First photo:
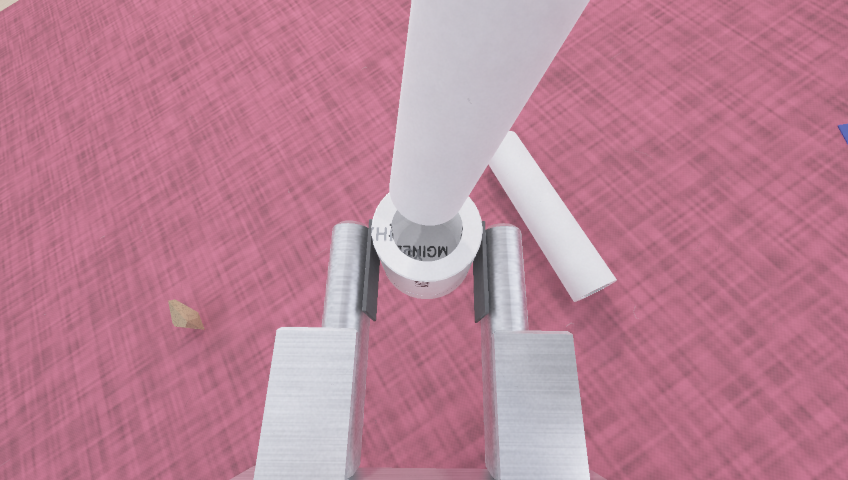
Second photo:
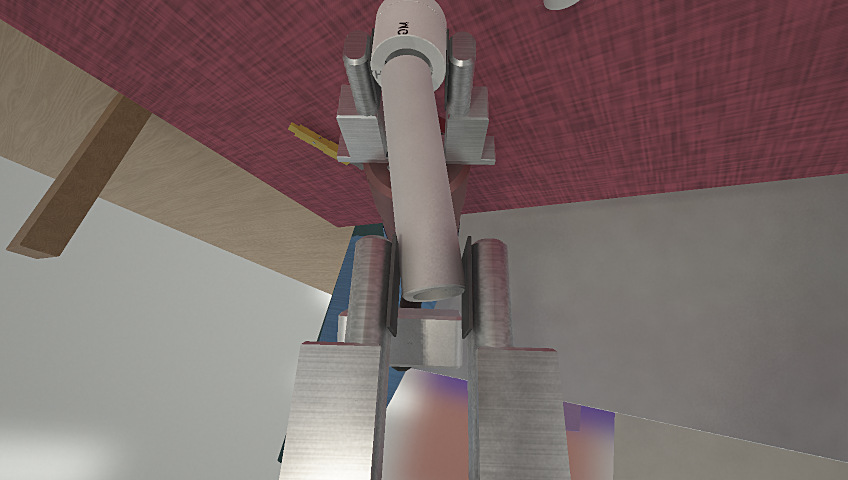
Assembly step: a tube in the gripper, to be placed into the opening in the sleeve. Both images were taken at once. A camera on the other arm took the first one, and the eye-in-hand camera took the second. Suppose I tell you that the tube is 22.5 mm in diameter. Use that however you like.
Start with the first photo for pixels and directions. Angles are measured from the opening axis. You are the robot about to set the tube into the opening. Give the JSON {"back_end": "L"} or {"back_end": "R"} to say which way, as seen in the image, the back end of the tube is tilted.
{"back_end": "R"}
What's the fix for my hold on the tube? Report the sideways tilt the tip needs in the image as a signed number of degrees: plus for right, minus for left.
9°
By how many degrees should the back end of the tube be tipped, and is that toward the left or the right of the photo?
9°, toward the left.
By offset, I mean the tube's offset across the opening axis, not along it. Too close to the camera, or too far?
Too far.
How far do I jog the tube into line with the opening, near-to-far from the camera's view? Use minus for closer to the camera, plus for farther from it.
-7 mm
